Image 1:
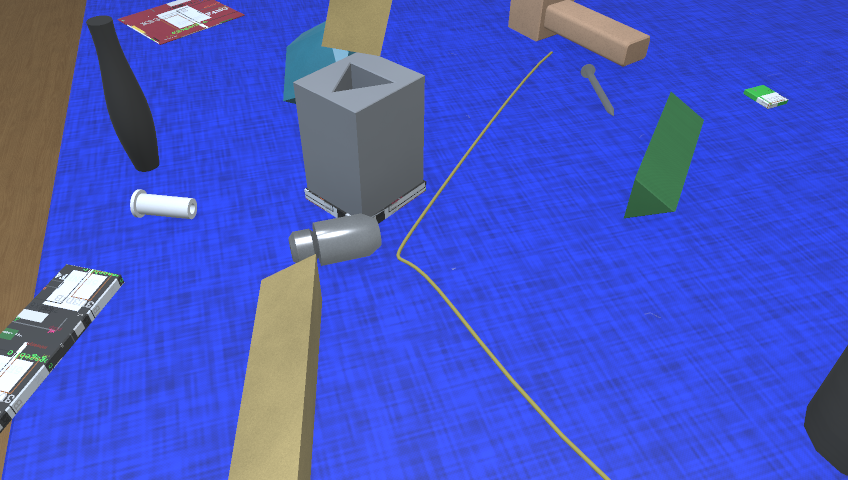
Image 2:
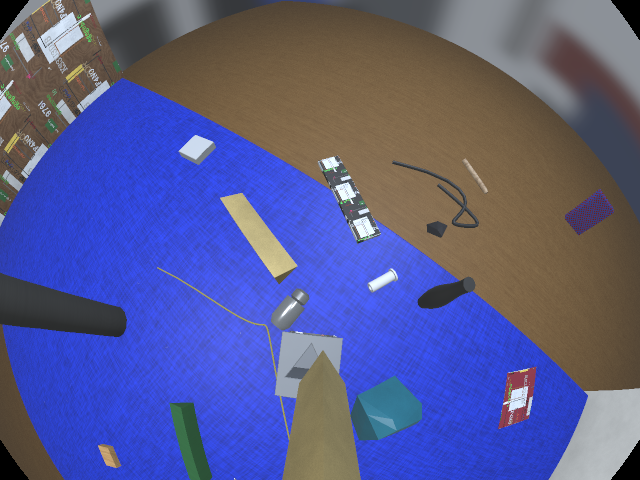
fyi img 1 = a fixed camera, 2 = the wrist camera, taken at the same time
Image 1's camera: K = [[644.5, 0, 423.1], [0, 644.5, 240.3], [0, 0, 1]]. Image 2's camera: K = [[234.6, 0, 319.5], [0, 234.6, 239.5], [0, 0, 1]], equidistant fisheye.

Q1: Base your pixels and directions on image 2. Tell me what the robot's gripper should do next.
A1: Tilt the grasped insert's back end 21 degrees up in the image, pivoting on its tip. Turn it 5 degrees clockwise, as seen from its back end. Move the grasped insert 9.8 mm left and 1.4 mm up in the image. Then push it straight in.
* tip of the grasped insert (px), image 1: (345, 46)
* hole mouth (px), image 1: (359, 78)
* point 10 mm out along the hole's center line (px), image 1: (358, 60)
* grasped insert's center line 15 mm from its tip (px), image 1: (350, 17)
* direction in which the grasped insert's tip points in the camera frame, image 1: [-0.25, 0.88, 0.41]
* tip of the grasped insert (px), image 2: (322, 372)
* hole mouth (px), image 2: (308, 368)
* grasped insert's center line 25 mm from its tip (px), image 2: (322, 393)
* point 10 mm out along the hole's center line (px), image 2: (308, 370)
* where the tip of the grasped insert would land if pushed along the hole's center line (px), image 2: (321, 369)
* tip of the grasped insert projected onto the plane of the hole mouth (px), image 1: (347, 72)
